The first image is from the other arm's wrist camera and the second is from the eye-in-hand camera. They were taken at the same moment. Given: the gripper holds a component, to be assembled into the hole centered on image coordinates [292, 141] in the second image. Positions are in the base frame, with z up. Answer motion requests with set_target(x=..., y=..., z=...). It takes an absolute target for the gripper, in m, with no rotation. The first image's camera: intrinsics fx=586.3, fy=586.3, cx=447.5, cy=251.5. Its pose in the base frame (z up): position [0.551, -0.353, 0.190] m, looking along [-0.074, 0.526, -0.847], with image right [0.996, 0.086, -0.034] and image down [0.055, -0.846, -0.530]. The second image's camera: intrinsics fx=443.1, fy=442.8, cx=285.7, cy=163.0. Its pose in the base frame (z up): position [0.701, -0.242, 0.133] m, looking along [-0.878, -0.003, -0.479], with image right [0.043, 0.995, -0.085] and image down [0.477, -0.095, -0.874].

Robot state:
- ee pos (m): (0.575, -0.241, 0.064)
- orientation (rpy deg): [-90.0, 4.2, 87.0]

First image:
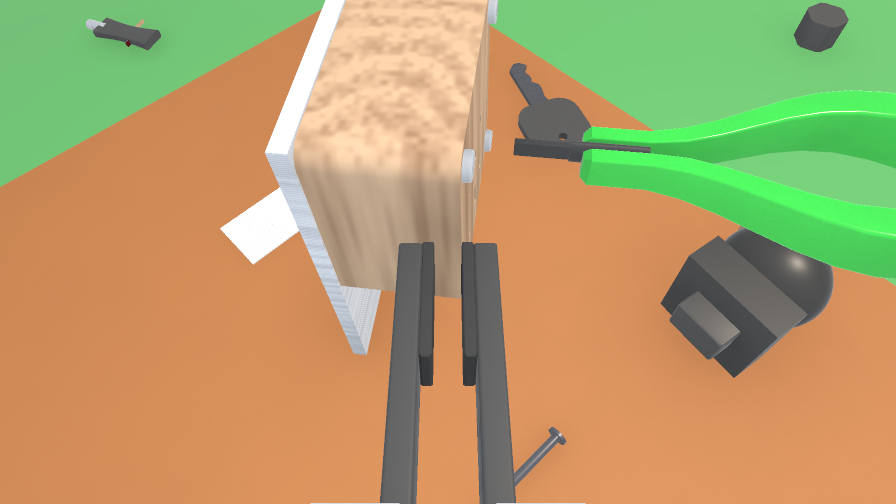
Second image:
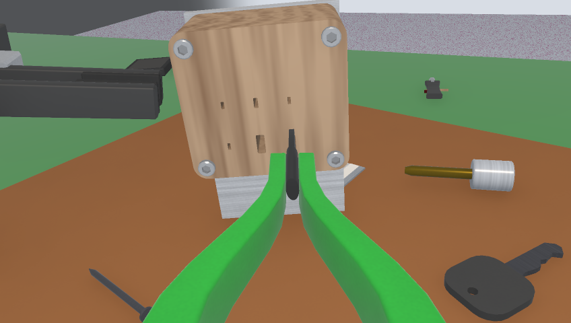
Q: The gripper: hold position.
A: set_target(x=0.575, y=-0.241, z=0.064)

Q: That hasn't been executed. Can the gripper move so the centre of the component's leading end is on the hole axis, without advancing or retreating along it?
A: set_target(x=0.575, y=-0.241, z=0.057)
